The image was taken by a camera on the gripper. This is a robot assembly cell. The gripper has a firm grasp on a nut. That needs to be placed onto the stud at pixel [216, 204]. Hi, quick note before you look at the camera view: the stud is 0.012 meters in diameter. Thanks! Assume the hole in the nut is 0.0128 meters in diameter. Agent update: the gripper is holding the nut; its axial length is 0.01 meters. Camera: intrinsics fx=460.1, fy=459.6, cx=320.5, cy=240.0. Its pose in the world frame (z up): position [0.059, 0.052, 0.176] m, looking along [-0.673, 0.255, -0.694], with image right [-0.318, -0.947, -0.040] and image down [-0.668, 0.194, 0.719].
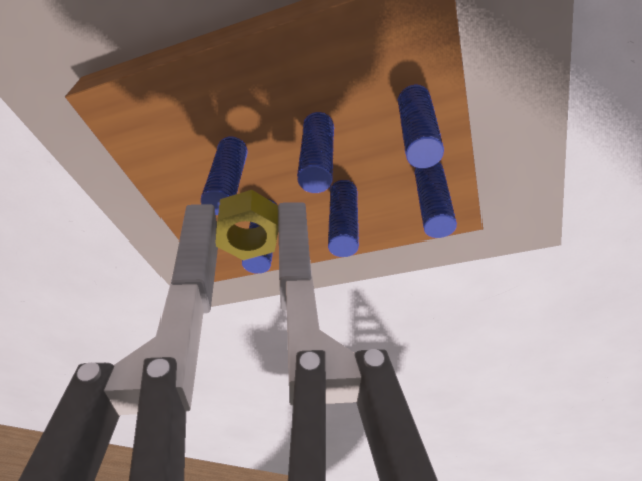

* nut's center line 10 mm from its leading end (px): (246, 236)
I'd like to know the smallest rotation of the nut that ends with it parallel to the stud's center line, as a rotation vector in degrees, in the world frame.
[-7, 1, 0]
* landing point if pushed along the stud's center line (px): (251, 200)
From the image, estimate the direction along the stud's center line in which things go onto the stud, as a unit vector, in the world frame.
[0.00, 0.00, -1.00]
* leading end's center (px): (247, 215)
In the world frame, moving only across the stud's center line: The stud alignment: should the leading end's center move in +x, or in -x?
+x
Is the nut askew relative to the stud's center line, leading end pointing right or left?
left
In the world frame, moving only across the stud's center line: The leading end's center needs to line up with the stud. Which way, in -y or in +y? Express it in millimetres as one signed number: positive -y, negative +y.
-12.5
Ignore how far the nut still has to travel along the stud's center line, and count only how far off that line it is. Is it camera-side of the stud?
Yes.
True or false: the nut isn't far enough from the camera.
True
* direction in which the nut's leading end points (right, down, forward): [-0.08, -0.70, 0.71]
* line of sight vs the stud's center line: 44°
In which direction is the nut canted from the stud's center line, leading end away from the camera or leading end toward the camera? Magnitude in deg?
away, 3°
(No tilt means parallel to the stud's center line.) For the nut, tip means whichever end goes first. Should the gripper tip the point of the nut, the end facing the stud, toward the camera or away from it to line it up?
Toward the camera
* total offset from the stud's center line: 12.6 mm
